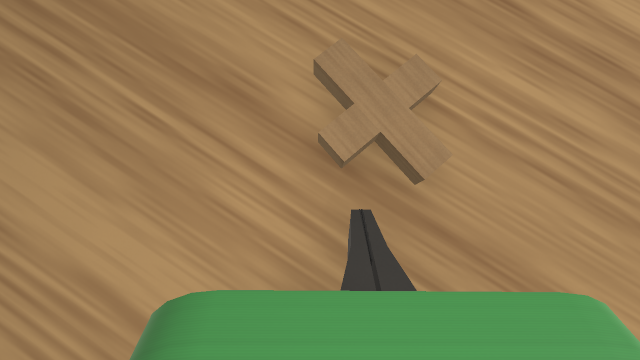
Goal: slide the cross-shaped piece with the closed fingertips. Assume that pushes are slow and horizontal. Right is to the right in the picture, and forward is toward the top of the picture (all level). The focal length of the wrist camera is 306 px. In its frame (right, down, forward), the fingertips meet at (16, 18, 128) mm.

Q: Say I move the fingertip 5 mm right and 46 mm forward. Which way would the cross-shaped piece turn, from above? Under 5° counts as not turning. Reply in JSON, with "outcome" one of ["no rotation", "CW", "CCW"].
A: {"outcome": "CW"}

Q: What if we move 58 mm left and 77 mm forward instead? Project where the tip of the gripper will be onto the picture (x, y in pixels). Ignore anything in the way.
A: (229, 55)
